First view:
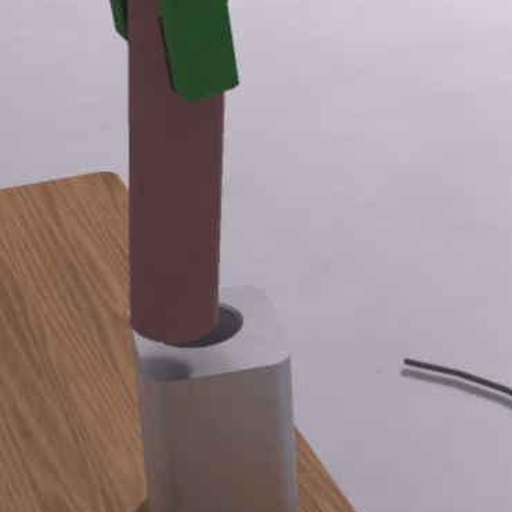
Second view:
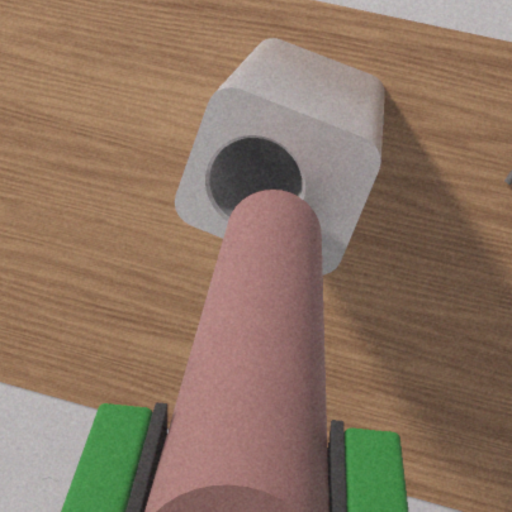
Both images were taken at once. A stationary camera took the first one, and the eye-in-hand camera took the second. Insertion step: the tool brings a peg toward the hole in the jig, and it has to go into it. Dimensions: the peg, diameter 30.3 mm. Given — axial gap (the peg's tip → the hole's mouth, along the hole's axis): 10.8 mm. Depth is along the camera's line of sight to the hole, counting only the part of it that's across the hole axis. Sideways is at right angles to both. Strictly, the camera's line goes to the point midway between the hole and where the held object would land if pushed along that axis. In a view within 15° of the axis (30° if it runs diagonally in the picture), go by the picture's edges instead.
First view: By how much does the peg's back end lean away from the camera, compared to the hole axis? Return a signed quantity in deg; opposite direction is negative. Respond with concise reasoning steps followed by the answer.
Tip at (174, 318)
50 mm back along its center line: (175, 198)
If it were straight, that would be at (162, 193)
The difference has a component of 4.9 px nearer to the camera
At about 1.3 px/mm, that's 4.9 / 1.3 = 3.8 mm
Its back end leans asin(3.8 / 50) = 4° that way, so its tip points further from the camera
So: -4

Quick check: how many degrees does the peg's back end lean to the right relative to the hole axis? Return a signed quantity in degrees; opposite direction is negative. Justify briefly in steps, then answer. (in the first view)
Tip at (174, 318)
50 mm back along its center line: (175, 198)
If it were straight, that would be at (162, 193)
The difference has a component of 12.4 px to the right
At about 3.07 px/mm, that's 12.4 / 3.07 = 4.0 mm
Its back end leans asin(4.0 / 50) = 5° that way, so its tip points to the left
So: +5

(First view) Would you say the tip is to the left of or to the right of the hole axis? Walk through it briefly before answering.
Tip at (174, 318), hole at (197, 323)
Gap along the axis ≈ 10.8 mm
Pushed straight in, it lands at (176, 344)
Its miss has a component of 22.4 px to the left
Scale that way ≈ 2.86 px/mm
Offset = 22.4 / 2.86 = 7.8 mm
So: Left

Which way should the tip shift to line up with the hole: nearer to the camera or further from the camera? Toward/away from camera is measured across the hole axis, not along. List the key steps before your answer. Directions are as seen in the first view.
The first view: tip at (174, 318), hole at (197, 323)
The second view: tip at (273, 235), hole at (254, 184)
Let g be the gap along the axis, d the offset away from the first view's camera, and s the offset to the right in the first view
s ≈ -7.8 mm
In the first view it looks 2.6 mm out along the axis: 0.85 g + 0.52 d = 2.6
In the second view it looks 12.5 mm across the axis (right is positive): -1.0 d + 0.02 s = 12.5
Solving: g = 10.8 mm, d = -12.7 mm
So: Further

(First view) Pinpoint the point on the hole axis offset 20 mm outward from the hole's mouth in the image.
(193, 277)

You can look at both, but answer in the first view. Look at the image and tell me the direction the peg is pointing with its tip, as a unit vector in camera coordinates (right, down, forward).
[-0.17, 0.85, 0.50]

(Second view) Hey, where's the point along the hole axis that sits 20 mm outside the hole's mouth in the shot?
(243, 207)

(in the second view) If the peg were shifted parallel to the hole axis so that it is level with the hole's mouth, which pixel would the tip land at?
(278, 221)

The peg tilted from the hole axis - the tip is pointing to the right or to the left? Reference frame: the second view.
Left

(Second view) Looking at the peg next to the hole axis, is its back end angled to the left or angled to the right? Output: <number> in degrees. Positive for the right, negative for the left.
+5

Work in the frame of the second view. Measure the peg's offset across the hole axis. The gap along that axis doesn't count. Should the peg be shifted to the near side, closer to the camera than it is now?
Yes

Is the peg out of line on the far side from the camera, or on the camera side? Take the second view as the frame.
On the far side from the camera, 8.8 mm.
